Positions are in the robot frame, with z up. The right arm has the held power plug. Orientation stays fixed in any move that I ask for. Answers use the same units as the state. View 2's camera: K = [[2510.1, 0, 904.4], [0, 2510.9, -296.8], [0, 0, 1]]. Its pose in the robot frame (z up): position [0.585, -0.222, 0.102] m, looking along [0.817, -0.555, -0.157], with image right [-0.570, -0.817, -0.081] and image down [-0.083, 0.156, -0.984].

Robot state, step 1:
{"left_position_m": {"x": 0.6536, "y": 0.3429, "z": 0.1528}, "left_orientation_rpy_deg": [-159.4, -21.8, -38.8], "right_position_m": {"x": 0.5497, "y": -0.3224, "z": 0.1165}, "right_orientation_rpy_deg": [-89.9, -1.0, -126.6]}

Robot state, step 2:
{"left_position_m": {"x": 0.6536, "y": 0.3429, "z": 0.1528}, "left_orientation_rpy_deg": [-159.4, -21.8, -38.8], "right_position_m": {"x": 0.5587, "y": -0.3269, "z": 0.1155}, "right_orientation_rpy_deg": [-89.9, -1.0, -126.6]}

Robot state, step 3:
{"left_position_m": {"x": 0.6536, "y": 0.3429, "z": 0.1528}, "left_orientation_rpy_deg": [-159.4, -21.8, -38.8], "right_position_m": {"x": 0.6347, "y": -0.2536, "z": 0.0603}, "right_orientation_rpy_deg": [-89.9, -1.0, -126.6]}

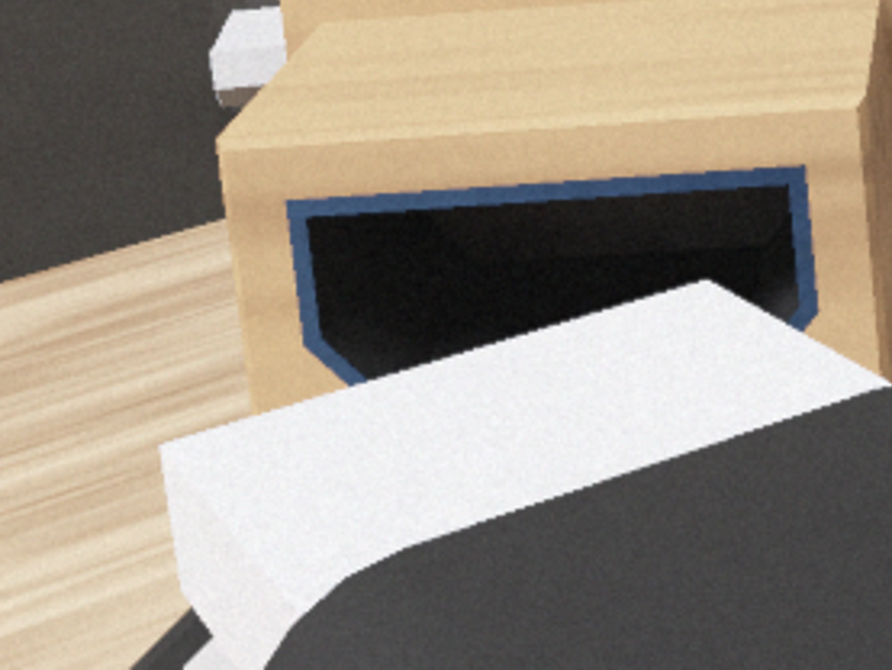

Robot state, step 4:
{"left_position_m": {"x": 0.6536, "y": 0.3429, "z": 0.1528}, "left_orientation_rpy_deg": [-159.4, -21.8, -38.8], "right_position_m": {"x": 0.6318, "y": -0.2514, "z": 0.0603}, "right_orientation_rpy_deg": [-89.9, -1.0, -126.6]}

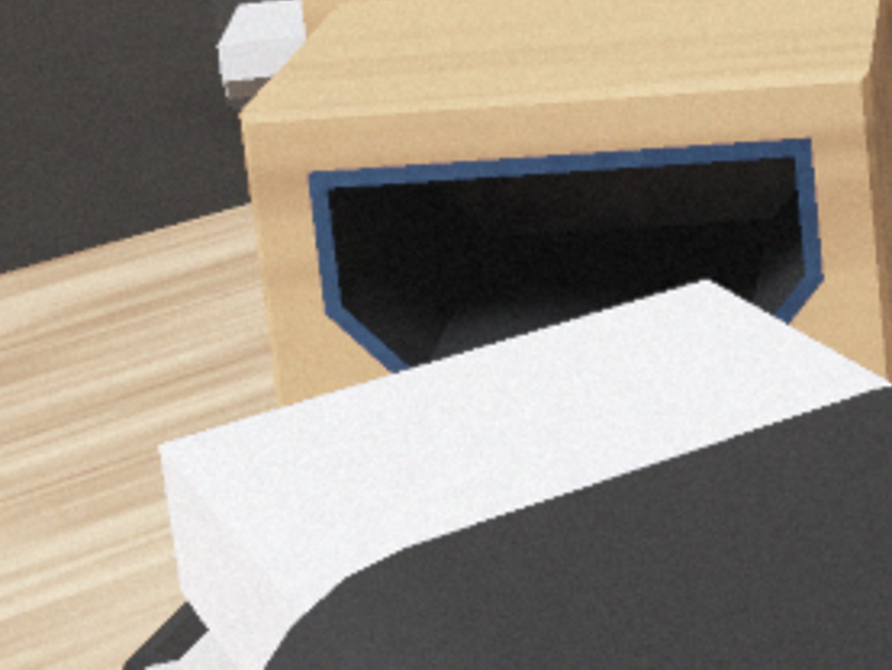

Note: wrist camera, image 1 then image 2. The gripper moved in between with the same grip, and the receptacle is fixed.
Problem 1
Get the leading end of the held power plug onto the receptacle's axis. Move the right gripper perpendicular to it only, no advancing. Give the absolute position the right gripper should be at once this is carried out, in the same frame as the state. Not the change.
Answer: {"x": 0.6318, "y": -0.2514, "z": 0.0585}
